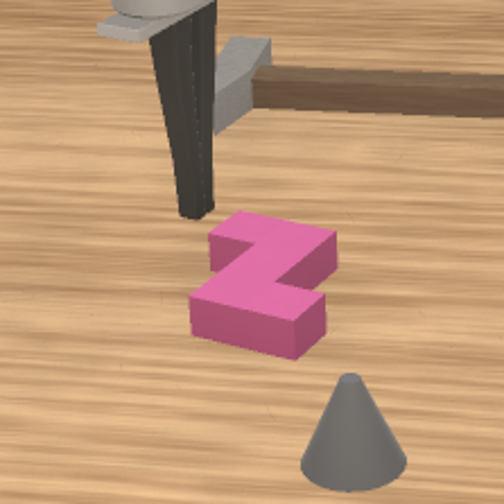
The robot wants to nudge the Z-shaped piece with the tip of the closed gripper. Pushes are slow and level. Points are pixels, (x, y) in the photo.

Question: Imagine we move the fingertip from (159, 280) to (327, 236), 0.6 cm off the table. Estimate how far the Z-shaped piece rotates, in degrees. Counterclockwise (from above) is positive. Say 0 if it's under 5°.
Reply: -56
